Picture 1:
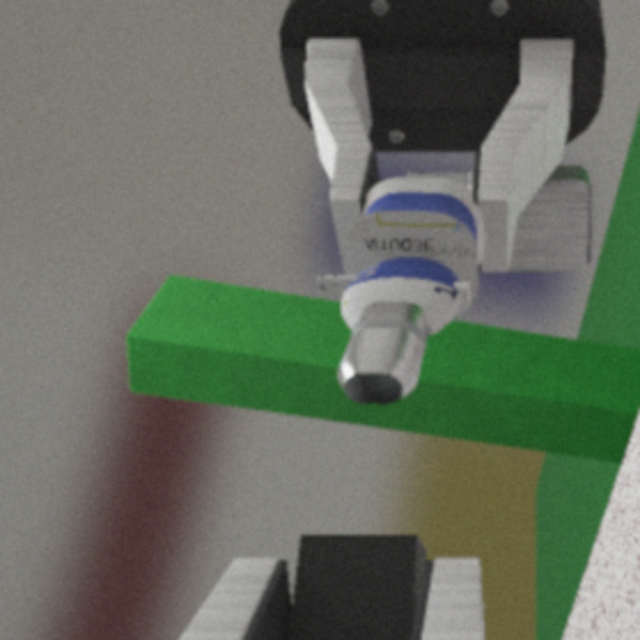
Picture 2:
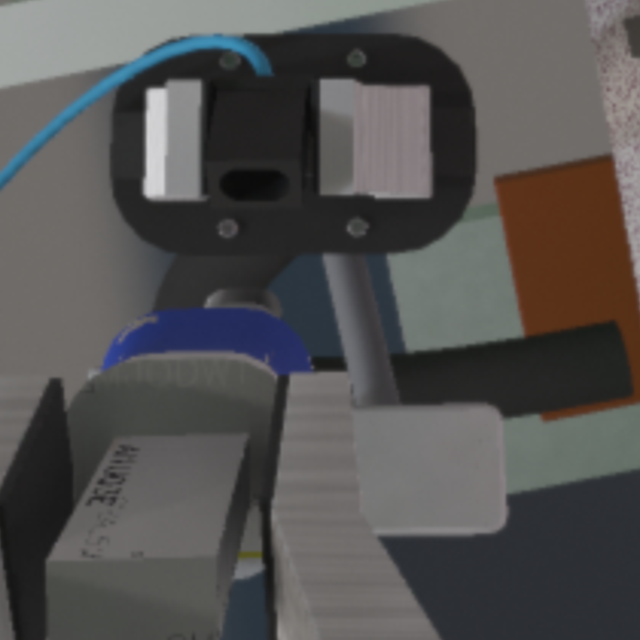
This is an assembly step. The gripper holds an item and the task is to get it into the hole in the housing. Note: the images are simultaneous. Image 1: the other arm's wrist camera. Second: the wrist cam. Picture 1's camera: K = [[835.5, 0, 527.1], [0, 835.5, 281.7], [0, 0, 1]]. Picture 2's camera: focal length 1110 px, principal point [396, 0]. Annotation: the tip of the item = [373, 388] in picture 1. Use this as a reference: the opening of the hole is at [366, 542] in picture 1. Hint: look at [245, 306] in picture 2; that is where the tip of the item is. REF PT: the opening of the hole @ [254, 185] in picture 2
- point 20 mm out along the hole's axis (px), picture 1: [376, 423]
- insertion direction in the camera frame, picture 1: [0.00, 0.88, -0.47]
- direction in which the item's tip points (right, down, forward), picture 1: [-0.02, 0.46, -0.89]
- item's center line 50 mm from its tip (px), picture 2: [202, 418]
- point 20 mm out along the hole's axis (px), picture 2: [244, 266]
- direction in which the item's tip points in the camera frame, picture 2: [-0.02, -0.02, 1.00]
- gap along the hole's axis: 0.024 m
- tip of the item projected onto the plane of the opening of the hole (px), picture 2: [257, 206]
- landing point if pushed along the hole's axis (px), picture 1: [360, 535]

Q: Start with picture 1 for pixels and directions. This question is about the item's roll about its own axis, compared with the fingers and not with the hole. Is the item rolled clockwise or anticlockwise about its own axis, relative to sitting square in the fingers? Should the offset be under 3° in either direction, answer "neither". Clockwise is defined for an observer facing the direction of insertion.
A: neither

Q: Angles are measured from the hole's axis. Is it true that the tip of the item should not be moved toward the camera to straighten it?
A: Yes

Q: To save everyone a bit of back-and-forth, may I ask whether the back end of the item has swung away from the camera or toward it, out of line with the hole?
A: Away

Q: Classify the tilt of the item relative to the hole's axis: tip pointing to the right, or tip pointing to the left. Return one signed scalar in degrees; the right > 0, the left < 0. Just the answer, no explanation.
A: -7

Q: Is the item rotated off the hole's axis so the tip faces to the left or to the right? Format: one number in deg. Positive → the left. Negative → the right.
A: 7

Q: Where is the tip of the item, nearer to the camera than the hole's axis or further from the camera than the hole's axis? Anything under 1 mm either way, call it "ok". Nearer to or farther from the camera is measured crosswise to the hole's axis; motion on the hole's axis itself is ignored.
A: nearer

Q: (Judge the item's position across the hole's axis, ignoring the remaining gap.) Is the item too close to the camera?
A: Yes.
